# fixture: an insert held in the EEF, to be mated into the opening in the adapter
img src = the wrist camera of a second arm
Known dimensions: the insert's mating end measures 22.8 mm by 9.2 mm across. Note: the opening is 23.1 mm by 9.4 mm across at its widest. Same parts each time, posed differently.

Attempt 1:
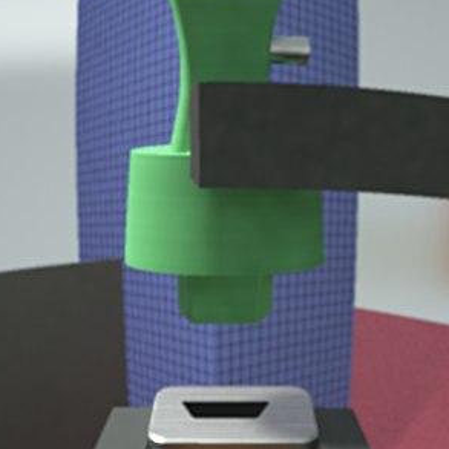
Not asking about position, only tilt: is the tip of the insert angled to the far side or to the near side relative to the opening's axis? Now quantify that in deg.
0°

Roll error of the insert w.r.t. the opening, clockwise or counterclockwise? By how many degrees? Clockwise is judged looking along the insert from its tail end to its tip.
0°

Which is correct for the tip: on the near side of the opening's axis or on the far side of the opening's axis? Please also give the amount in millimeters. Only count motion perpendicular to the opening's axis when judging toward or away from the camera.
0.0 mm

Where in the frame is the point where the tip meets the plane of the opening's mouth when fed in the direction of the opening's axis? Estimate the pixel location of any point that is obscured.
(225, 409)

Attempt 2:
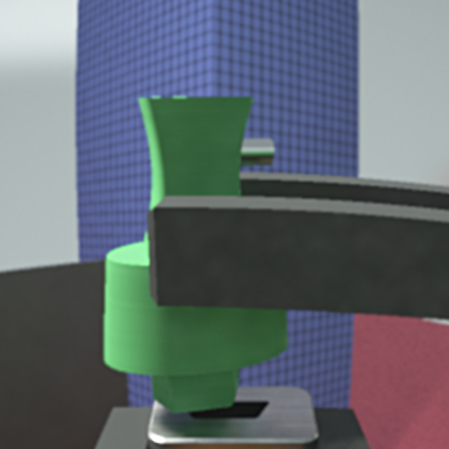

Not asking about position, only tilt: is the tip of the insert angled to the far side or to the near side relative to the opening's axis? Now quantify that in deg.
1° to the near side

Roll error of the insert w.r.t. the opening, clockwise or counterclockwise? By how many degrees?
15° counterclockwise

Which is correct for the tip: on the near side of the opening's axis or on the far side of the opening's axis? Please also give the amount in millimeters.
0.6 mm to the far side

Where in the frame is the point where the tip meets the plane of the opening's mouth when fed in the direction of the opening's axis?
(199, 408)
